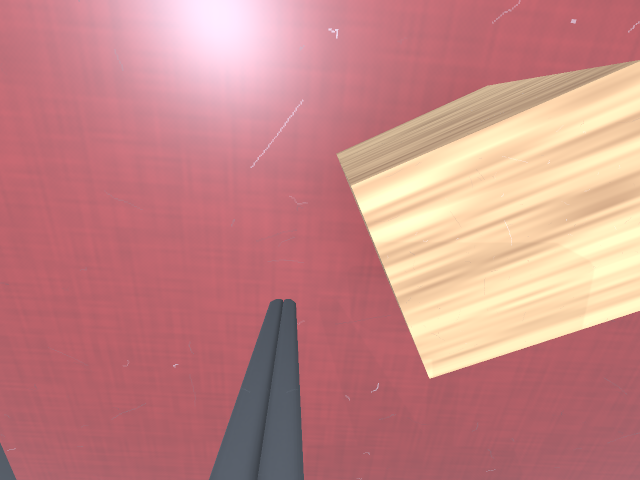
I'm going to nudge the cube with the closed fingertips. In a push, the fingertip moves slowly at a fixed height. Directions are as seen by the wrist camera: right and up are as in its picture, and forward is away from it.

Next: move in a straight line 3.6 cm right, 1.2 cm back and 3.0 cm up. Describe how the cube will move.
It slides, and turns clockwise by about 15° (seen from above).

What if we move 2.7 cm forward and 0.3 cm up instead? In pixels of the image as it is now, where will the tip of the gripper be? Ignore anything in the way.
[291, 284]

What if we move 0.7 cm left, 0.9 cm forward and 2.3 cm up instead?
[267, 234]
